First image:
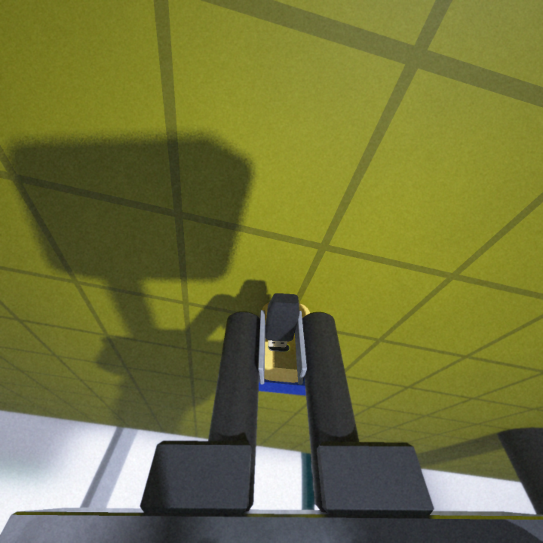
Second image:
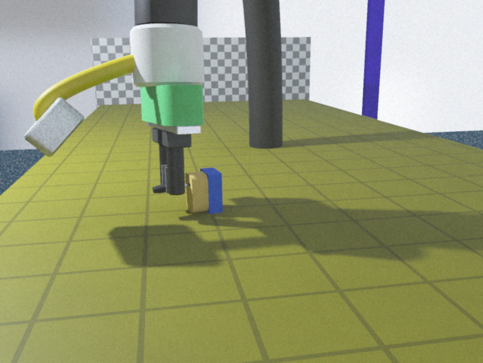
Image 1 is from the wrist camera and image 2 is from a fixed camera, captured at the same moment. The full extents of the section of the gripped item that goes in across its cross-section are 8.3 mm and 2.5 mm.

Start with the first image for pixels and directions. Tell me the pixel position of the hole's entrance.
[279, 347]
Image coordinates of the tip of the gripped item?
[277, 344]
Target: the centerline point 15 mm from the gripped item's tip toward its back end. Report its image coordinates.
[281, 323]
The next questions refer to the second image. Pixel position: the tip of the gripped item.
[186, 184]
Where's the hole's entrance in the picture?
[189, 184]
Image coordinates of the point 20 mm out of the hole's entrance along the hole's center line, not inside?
[167, 187]
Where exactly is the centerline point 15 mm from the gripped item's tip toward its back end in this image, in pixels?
[169, 187]
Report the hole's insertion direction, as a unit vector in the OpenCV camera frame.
[0.94, -0.10, 0.34]
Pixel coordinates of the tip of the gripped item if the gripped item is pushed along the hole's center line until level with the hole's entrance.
[189, 184]
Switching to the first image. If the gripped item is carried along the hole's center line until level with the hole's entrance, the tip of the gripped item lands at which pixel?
[276, 347]
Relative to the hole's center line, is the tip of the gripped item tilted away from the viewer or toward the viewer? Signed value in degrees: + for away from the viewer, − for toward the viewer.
-4
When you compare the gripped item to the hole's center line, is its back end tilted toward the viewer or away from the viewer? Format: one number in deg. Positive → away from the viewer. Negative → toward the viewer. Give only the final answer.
4
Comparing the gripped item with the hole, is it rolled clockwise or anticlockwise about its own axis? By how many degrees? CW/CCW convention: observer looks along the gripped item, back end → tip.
4° anticlockwise
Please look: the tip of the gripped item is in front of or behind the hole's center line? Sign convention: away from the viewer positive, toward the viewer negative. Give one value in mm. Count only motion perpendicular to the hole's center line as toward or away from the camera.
-0.5
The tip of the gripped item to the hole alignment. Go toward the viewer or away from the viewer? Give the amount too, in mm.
0.5 mm away
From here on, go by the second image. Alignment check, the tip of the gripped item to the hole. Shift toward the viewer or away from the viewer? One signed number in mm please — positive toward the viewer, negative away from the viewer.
-1.0
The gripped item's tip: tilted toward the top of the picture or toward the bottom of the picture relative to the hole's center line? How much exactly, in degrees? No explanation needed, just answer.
3° up
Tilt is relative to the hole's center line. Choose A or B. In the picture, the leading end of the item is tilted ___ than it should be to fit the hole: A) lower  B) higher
B
